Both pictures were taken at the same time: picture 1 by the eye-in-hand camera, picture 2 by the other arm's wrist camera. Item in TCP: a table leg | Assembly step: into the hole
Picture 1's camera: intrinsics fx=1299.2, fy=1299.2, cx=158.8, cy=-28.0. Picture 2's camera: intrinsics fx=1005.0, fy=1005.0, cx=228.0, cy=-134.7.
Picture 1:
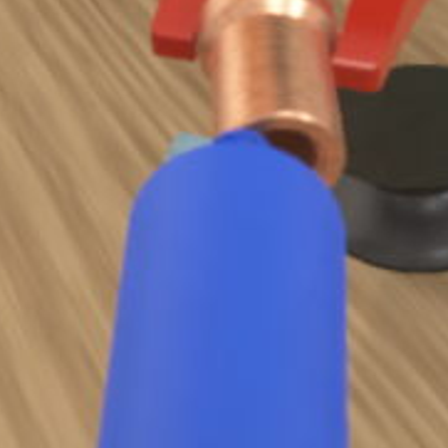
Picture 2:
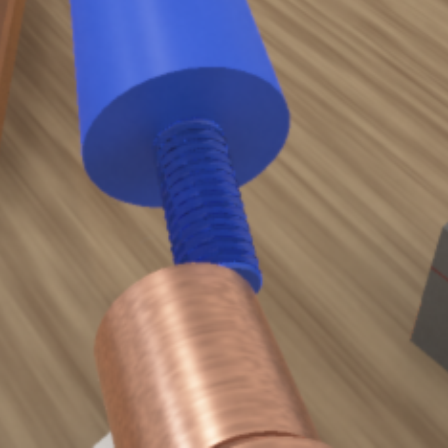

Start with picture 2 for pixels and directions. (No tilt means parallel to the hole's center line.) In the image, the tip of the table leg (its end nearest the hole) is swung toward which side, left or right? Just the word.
left

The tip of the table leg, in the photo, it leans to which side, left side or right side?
left

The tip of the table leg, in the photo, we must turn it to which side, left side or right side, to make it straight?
right

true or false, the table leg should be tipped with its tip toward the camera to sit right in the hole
true

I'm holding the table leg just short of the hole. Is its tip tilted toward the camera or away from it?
Away from the camera.

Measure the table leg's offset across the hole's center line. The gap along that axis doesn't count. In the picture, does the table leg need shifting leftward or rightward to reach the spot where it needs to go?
It needs shifting leftward.

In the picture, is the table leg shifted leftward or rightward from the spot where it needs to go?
It's shifted rightward.

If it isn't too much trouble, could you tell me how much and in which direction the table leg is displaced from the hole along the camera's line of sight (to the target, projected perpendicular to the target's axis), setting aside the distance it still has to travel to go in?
1 mm toward the camera

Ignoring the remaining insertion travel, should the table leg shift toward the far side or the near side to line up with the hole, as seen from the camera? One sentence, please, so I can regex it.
It should shift toward the far side.

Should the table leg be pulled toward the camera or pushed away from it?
pushed
